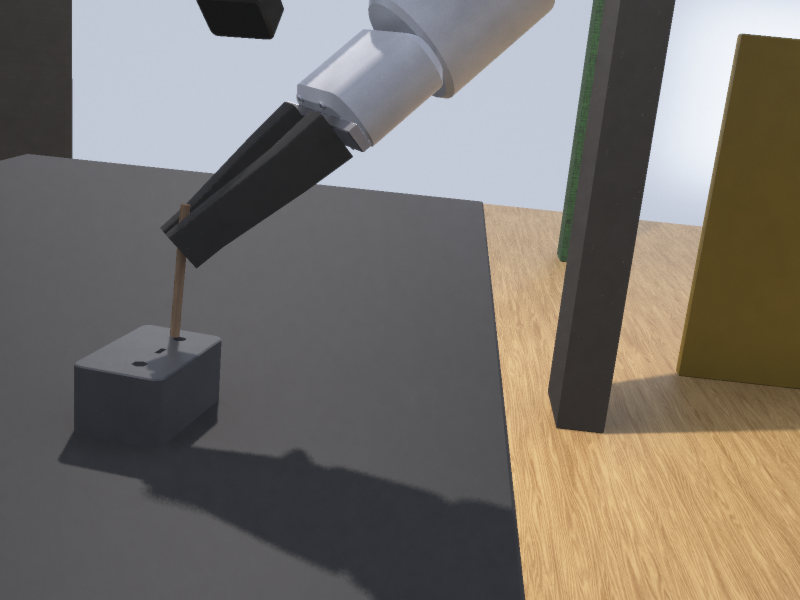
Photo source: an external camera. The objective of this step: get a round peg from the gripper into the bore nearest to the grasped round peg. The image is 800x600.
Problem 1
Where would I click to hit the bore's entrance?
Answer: (179, 339)

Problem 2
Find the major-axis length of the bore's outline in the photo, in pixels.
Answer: 13 px

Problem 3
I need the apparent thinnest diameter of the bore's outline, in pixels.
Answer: 4 px

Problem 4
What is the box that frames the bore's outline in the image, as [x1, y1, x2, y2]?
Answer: [173, 337, 186, 341]

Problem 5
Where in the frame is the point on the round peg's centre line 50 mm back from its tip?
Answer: (182, 239)

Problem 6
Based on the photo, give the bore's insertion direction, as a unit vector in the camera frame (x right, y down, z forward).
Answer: [-0.09, 0.96, 0.27]

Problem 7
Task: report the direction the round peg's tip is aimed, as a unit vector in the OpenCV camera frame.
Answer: [-0.14, 0.96, 0.23]

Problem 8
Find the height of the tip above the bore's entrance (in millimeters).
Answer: 0.3 mm

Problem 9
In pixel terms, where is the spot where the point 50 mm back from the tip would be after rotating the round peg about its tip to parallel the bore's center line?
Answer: (177, 239)

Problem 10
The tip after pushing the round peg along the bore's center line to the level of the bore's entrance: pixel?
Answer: (174, 336)

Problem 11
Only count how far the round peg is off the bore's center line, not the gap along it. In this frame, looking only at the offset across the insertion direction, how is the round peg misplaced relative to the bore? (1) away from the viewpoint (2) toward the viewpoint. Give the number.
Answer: 1

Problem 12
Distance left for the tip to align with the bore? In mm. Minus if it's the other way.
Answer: -2.5
